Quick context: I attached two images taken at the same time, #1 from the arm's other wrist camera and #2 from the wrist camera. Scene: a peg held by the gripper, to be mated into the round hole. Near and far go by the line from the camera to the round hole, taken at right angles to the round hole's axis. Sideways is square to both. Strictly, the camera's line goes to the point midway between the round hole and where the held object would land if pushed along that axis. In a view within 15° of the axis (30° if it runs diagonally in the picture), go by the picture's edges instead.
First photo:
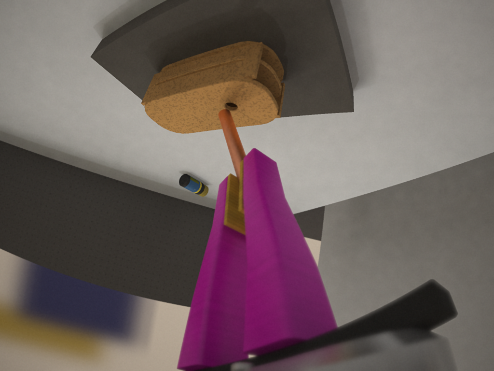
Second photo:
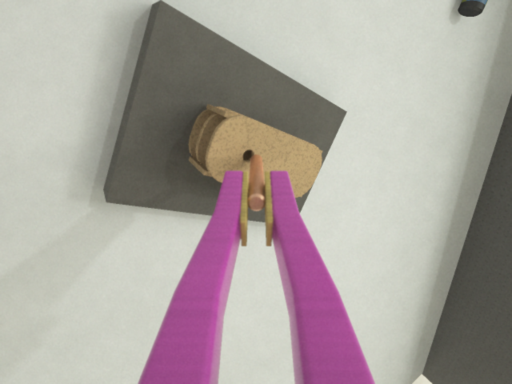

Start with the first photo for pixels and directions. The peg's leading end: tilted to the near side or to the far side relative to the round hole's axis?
far side
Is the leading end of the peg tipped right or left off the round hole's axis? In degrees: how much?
left, 19°
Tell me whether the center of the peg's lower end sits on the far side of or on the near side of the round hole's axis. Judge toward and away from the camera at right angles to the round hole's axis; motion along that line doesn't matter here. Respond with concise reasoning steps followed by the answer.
The first photo: leading end at (224, 113), round hole at (231, 107)
The second photo: leading end at (256, 159), round hole at (248, 156)
Let g be the gap along the axis, d the offset away from the first photo's camera, and s the offset to the right in the first photo
s ≈ -3.2 mm
In the first photo it looks 4.9 mm out along the axis: 0.82 g + 0.57 d + 0.01 s = 4.9
In the second photo it looks -0.6 mm across the axis (down is positive): -0.9 d - 0.44 s = -0.6
Solving: g = 4.5 mm, d = 2.2 mm
Answer: far side
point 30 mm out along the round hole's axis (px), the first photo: (220, 148)
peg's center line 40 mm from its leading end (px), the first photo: (238, 157)
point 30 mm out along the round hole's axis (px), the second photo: (273, 171)
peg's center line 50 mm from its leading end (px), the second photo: (256, 185)
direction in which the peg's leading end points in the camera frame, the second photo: [0.00, -0.37, 0.93]
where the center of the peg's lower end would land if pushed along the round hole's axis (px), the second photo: (253, 157)
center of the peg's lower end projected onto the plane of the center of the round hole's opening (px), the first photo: (225, 107)
